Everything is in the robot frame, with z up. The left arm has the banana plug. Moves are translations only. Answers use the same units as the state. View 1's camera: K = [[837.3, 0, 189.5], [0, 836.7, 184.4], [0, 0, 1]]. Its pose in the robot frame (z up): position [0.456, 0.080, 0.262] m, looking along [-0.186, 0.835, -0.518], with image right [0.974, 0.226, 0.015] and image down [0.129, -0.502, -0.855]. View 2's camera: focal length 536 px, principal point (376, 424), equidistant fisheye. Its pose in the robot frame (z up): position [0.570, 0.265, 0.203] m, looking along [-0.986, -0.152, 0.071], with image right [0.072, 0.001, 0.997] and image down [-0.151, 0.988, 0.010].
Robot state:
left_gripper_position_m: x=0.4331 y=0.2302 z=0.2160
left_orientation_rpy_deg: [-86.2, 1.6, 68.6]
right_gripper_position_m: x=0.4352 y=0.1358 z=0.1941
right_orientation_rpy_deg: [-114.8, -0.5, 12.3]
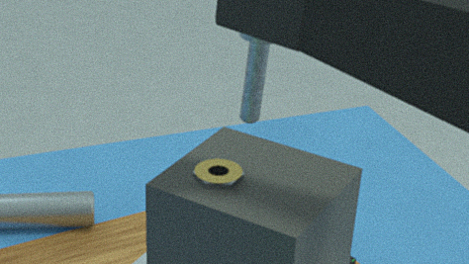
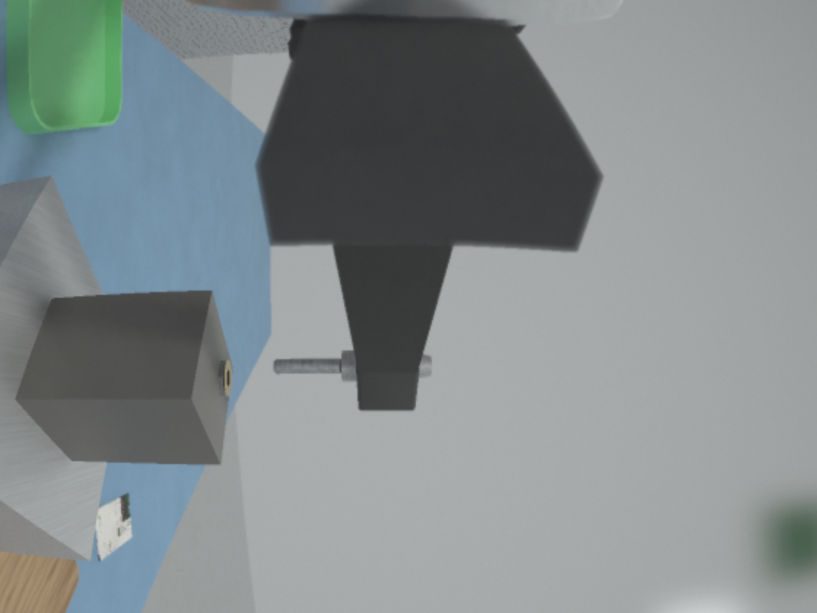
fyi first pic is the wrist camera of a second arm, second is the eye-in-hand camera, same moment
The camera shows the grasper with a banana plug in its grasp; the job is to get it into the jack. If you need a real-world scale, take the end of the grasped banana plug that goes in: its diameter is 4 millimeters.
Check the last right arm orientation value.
[-114.8, -0.5, 12.3]
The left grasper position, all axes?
x=0.4331 y=0.2302 z=0.2160
